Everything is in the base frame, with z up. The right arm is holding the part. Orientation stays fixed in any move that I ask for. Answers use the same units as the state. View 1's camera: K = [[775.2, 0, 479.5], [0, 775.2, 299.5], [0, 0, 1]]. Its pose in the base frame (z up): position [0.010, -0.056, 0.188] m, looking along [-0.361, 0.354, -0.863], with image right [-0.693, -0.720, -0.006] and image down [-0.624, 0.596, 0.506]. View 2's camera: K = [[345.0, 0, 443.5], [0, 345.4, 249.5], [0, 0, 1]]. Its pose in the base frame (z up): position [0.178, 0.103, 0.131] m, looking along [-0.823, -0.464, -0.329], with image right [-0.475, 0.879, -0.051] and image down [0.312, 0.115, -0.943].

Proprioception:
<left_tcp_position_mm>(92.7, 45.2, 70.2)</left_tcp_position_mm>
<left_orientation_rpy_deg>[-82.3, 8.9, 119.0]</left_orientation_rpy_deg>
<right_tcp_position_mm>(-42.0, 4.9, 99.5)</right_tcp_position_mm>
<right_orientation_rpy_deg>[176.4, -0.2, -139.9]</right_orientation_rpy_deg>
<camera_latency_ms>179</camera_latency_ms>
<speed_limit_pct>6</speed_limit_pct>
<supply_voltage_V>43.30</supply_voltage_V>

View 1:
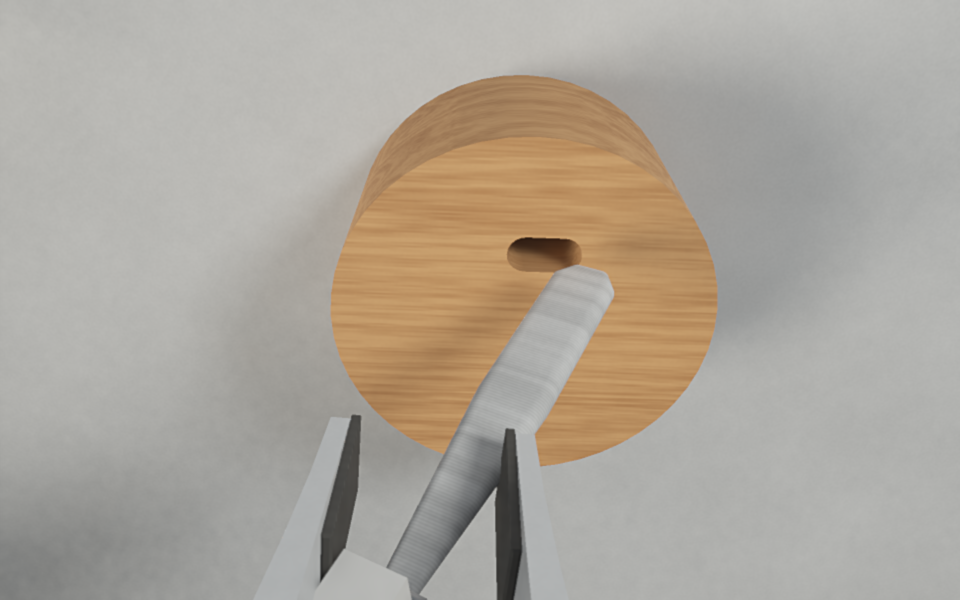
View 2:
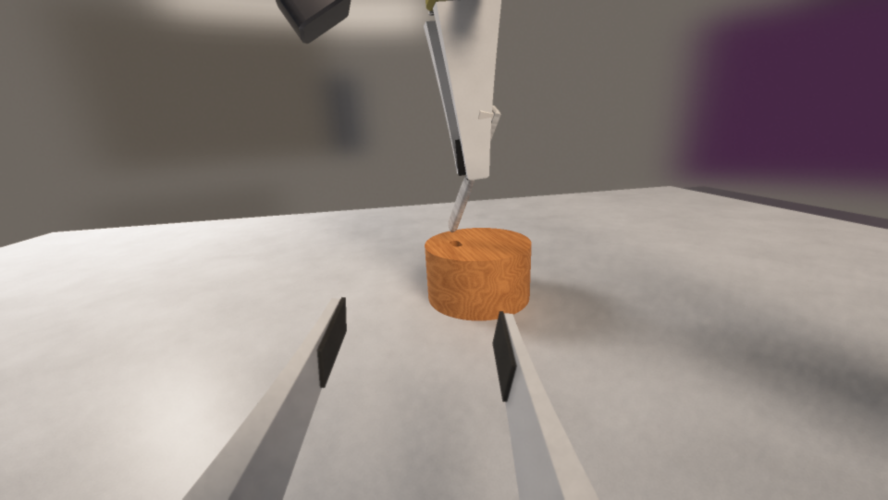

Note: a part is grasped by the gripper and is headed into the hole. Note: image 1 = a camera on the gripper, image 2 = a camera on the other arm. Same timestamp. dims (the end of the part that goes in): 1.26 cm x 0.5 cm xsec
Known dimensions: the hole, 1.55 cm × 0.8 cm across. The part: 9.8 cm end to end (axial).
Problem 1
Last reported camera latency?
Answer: 179 ms
